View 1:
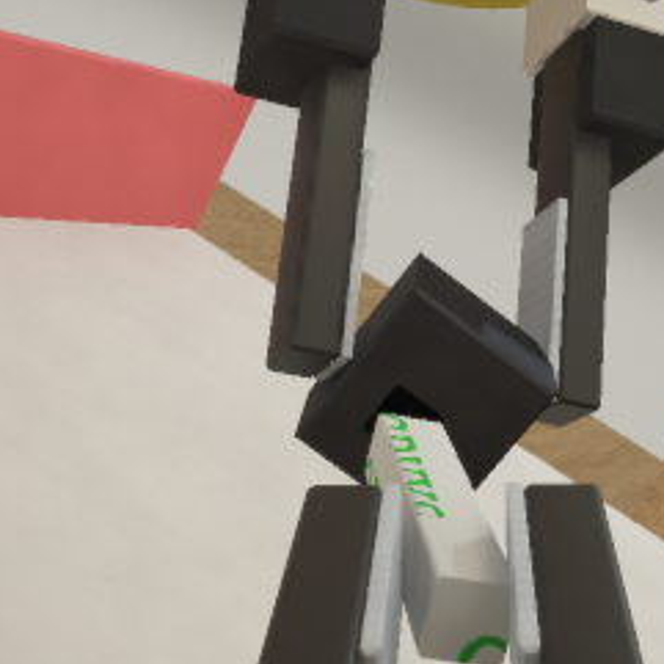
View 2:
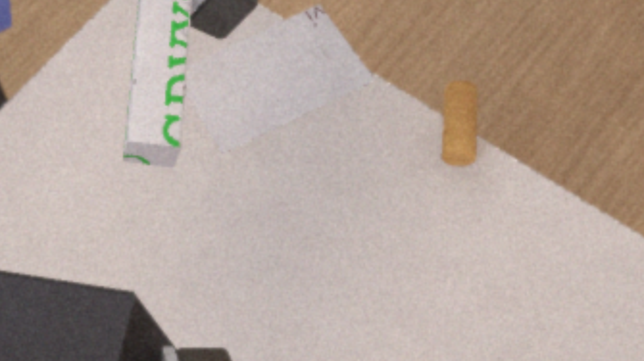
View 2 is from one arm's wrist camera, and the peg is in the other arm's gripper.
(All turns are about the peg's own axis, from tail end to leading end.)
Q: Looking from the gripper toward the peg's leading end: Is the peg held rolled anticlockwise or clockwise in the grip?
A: clockwise
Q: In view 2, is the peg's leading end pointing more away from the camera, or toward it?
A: toward
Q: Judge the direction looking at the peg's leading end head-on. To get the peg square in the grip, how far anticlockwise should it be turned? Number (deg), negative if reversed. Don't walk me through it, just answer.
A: -14.8
